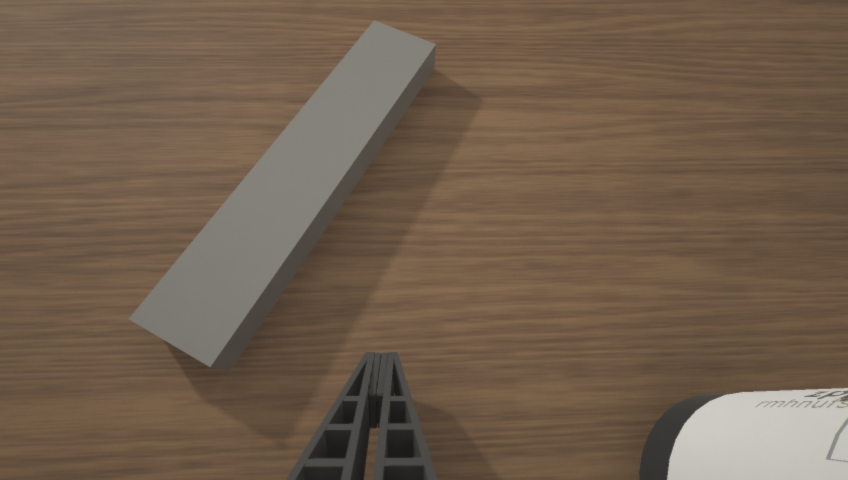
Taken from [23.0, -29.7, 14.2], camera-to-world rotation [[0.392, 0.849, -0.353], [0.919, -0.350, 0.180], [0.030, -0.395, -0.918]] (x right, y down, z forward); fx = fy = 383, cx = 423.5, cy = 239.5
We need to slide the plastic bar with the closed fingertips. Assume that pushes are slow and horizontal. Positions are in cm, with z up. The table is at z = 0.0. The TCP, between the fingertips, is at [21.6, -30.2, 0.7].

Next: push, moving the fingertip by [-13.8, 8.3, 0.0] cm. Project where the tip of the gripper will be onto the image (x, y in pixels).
[440, 33]

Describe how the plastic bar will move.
It slides along with almost no turn.
